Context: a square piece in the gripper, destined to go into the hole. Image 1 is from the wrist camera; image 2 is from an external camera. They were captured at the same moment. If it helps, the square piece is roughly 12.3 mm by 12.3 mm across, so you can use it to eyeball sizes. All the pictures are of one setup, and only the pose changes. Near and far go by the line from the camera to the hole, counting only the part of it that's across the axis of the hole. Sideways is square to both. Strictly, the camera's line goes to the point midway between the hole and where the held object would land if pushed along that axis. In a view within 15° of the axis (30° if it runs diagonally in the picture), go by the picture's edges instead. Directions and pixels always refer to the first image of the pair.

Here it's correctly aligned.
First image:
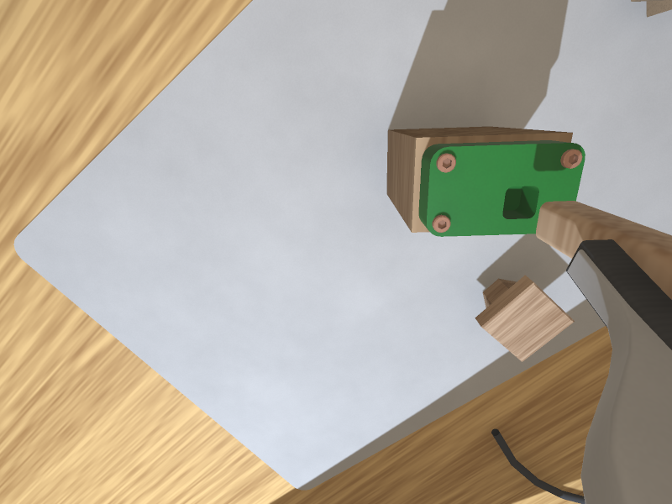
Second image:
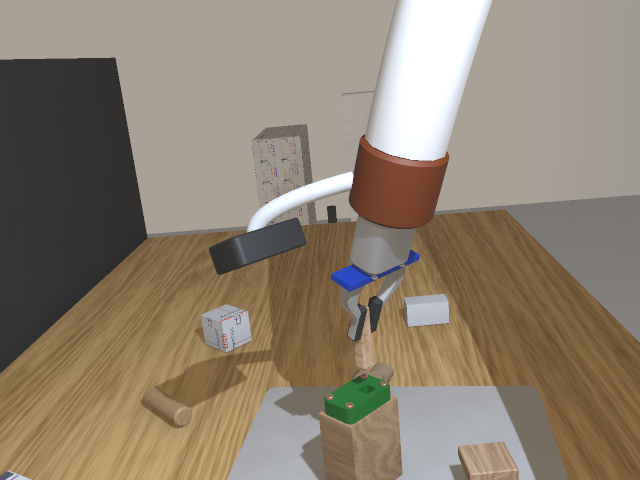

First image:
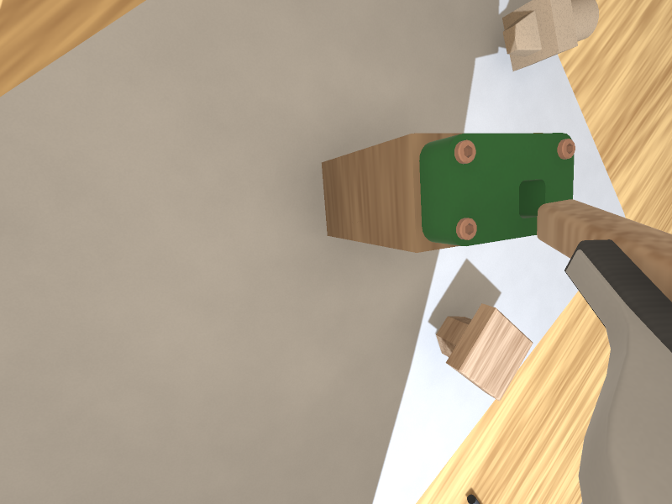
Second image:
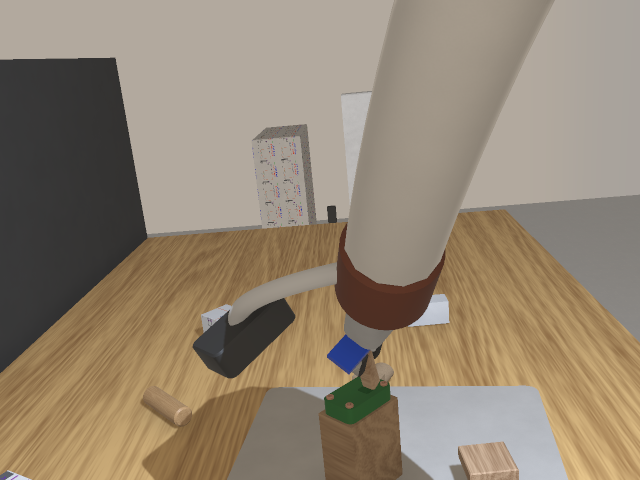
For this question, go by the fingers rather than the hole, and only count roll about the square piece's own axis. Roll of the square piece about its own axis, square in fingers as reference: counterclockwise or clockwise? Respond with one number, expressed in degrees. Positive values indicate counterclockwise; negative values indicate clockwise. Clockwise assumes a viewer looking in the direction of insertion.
+8
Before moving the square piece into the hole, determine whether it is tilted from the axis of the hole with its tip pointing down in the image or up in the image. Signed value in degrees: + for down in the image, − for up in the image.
-14
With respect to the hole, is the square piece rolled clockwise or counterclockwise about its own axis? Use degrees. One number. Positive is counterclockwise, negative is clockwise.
+8
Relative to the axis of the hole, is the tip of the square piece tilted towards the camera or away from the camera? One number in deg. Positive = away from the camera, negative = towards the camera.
+23
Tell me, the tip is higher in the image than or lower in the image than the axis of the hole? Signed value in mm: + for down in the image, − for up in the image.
+6.8
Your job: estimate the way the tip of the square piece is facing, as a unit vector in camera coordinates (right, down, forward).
[0.00, -0.36, 0.93]

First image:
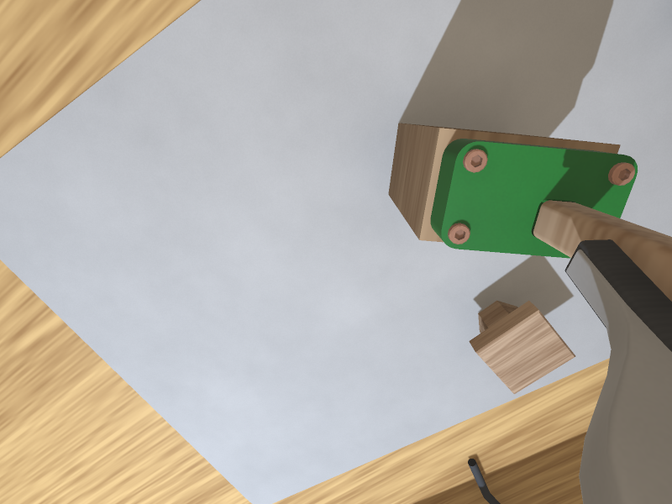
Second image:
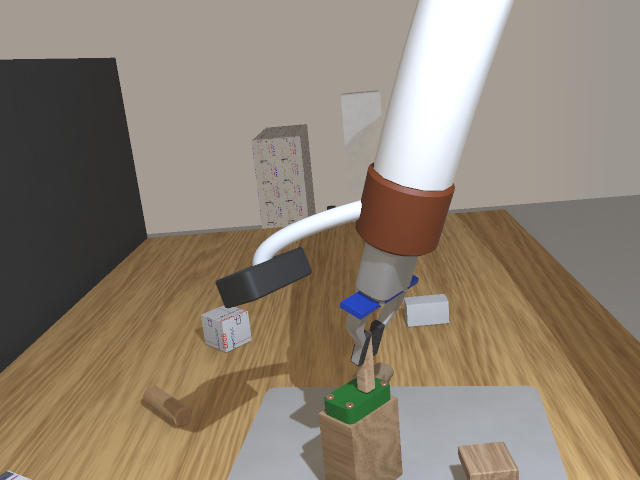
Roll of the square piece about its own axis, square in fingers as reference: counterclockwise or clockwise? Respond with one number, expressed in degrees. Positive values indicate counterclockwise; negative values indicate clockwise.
-7
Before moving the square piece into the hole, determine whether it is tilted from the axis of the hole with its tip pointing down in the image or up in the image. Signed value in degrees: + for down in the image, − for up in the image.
0
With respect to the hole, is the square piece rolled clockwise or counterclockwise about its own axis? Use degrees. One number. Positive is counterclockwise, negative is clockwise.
0
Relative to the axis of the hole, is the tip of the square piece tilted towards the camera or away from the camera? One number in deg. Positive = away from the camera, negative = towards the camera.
-1
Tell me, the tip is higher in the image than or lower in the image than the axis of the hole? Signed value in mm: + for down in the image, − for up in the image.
+0.1
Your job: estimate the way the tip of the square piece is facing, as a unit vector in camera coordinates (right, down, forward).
[-0.02, -0.36, 0.93]
